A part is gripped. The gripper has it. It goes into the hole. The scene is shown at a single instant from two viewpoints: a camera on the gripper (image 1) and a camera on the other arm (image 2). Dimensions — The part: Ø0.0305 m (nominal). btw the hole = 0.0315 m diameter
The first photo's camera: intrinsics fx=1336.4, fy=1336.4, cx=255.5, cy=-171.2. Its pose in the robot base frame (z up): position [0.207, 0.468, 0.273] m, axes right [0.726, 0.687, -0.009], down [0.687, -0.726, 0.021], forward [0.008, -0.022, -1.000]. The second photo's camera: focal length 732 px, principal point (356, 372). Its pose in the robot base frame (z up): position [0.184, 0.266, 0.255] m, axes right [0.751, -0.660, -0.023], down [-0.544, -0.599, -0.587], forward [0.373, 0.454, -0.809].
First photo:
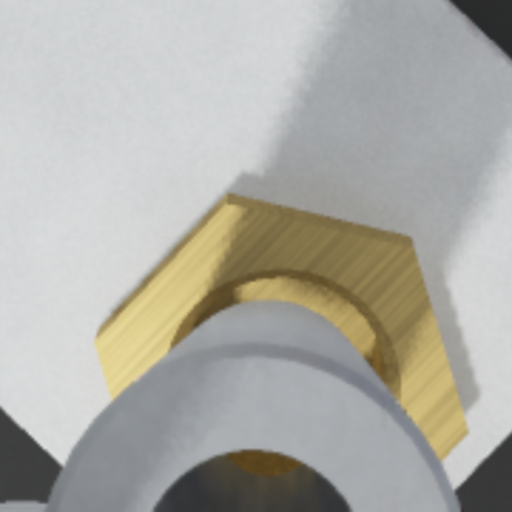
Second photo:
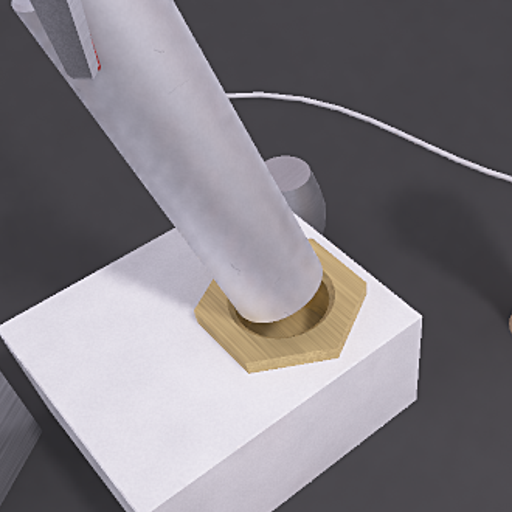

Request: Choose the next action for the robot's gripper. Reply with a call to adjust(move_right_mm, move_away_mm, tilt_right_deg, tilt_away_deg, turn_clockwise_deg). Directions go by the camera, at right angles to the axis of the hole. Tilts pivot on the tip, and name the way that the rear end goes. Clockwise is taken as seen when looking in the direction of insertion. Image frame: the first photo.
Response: adjust(2.0, -0.2, 0, 19, 0)
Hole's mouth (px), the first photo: (281, 387)
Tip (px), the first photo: (267, 412)
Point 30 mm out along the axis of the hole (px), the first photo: (283, 492)
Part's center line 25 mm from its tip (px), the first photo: (265, 435)
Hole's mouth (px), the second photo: (281, 296)
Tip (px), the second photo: (278, 284)
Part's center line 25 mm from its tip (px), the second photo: (241, 228)
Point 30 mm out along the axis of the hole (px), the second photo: (270, 228)
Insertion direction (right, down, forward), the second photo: [0.02, 0.59, 0.81]
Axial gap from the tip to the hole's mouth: 8 mm
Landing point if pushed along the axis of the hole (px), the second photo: (280, 301)
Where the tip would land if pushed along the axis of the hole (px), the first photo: (268, 389)
